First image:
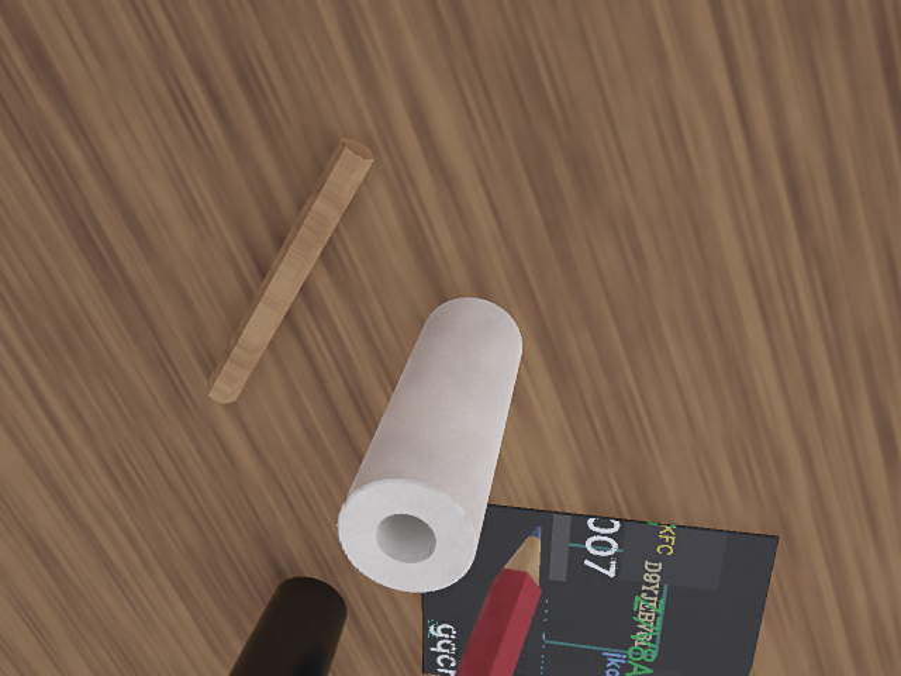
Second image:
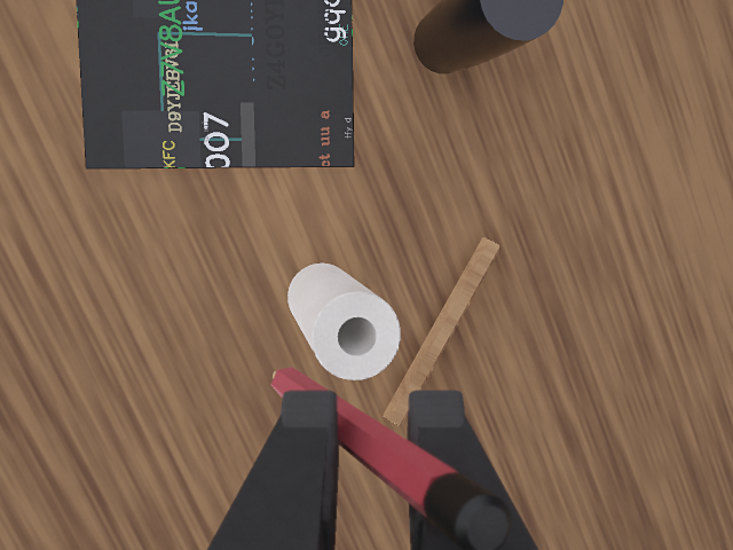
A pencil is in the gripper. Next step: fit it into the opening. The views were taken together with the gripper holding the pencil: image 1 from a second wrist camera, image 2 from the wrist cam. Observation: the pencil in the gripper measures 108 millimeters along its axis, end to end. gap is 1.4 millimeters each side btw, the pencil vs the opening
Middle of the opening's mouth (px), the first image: (405, 538)
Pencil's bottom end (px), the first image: (538, 528)
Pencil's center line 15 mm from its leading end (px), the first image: (511, 599)
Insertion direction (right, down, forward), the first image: [0.17, -0.45, 0.88]
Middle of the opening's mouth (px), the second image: (357, 336)
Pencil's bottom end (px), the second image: (274, 372)
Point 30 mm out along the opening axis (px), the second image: (381, 364)
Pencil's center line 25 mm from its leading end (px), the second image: (300, 391)
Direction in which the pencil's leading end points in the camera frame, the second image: [-0.35, -0.05, 0.94]
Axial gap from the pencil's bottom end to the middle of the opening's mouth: 2.8 mm
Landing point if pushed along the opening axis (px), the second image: (273, 370)
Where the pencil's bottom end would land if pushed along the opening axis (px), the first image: (540, 516)
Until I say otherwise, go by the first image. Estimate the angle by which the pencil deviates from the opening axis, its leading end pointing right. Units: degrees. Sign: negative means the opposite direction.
+8
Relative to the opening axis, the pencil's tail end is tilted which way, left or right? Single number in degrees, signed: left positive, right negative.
+8
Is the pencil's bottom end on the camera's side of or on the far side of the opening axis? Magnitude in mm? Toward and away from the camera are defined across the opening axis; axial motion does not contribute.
11.0 mm to the camera's side
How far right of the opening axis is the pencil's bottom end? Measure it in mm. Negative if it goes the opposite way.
+19.7
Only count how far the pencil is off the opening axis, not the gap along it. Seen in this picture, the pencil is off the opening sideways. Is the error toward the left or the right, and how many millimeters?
Toward the right, 19.7 mm
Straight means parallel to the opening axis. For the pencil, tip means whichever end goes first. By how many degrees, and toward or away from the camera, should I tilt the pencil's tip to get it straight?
6 degrees, away from the camera.
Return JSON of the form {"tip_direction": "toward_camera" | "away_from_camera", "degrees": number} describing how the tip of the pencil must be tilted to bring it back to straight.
{"tip_direction": "away_from_camera", "degrees": 6}
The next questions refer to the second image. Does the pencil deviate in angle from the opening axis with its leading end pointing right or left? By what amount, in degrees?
9 degrees left
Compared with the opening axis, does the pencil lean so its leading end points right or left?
Left
